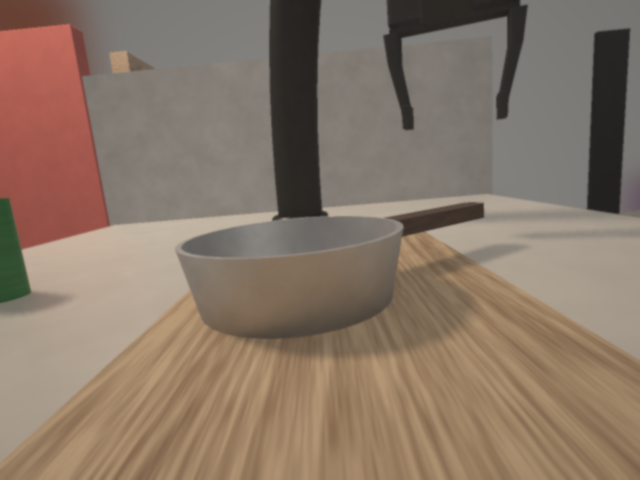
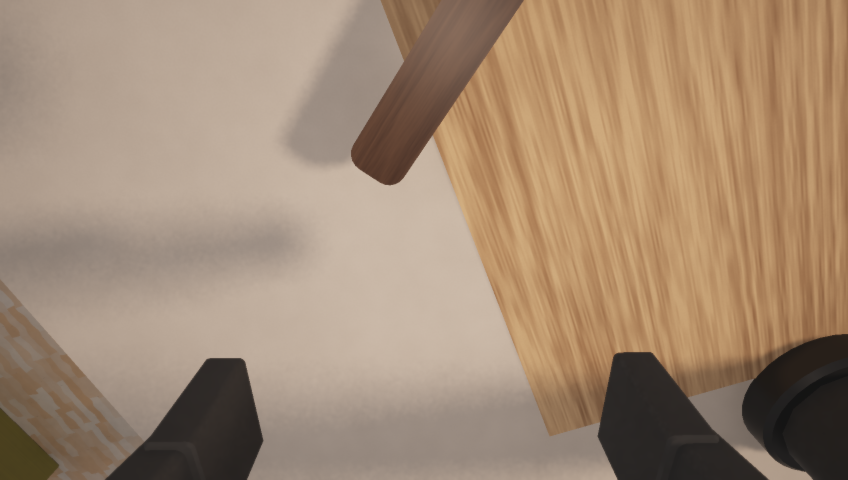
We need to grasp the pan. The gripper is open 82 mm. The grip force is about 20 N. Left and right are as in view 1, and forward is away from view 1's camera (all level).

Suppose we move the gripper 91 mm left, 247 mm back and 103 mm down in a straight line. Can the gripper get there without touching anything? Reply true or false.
false
